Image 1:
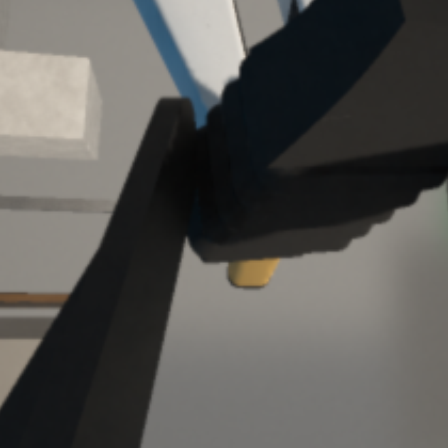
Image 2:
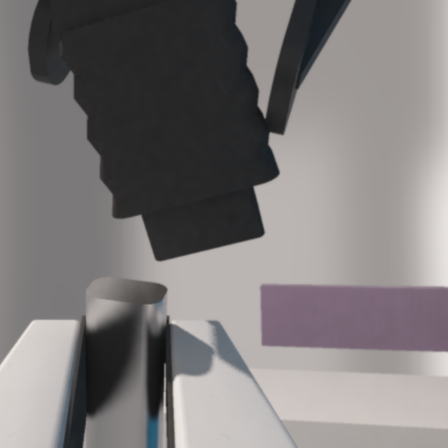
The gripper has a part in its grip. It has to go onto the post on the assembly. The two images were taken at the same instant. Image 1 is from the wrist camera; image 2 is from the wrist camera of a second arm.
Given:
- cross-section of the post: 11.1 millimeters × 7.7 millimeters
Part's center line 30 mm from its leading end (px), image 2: (157, 53)
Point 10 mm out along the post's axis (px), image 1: (309, 96)
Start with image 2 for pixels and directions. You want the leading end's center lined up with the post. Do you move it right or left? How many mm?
Left, 12.0 mm
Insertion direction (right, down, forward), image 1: [-0.16, 0.36, 0.92]
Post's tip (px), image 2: (126, 290)
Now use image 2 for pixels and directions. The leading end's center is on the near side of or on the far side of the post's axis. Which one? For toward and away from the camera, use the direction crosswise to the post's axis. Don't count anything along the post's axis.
Far side
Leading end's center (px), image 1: (247, 217)
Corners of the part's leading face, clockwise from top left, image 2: (158, 228), (258, 203), (266, 237), (155, 263)
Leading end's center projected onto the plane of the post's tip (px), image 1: (246, 222)
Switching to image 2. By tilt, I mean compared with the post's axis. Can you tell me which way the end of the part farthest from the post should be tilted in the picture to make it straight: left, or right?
Right
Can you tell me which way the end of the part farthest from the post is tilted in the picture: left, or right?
Left
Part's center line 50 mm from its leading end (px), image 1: (417, 55)
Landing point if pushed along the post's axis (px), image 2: (208, 250)
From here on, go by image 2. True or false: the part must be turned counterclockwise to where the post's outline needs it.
False
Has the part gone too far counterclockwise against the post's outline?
Yes
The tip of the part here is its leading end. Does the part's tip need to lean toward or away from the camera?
It needs to lean toward the camera.
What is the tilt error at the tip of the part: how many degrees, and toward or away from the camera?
3° away from the camera
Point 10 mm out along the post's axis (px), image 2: (127, 223)
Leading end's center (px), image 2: (208, 232)
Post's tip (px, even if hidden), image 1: (301, 119)
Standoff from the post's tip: 3.2 mm
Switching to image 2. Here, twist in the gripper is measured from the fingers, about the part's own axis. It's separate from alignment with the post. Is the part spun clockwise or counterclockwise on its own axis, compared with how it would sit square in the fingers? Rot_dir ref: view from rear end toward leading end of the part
Counterclockwise
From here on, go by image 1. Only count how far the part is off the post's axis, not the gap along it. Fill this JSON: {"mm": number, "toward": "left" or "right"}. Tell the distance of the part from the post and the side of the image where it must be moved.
{"mm": 3.7, "toward": "right"}
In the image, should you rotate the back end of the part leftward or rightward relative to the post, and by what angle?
Leftward, 14°
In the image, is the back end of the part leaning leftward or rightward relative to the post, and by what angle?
Rightward, 14°
